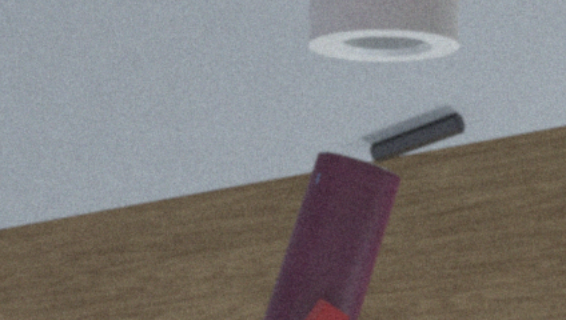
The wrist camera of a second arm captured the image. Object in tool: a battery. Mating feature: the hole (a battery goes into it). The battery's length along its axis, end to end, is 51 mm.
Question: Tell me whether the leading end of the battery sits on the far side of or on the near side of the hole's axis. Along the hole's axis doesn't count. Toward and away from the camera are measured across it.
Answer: near side
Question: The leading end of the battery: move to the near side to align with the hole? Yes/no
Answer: no
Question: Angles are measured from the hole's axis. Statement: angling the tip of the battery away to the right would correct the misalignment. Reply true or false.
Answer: false
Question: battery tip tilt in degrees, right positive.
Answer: 17
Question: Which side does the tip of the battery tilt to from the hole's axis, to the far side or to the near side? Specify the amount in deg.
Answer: far side, 5 degrees
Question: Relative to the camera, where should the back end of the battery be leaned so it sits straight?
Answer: Away from the camera
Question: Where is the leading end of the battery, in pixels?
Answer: (360, 164)
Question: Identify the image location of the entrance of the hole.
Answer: (383, 47)
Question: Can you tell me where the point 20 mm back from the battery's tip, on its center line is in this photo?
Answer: (322, 283)
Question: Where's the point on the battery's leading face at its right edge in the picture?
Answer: (401, 177)
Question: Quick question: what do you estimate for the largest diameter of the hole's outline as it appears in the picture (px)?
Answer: 84 px
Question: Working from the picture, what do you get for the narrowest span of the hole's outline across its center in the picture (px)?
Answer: 18 px
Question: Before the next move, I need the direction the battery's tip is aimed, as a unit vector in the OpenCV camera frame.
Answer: [0.30, -0.94, 0.16]
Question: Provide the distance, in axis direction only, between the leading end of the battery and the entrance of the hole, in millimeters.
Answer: 21 mm
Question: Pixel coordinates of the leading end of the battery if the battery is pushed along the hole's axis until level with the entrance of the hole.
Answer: (361, 39)
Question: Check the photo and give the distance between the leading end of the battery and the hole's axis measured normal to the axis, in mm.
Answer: 7 mm
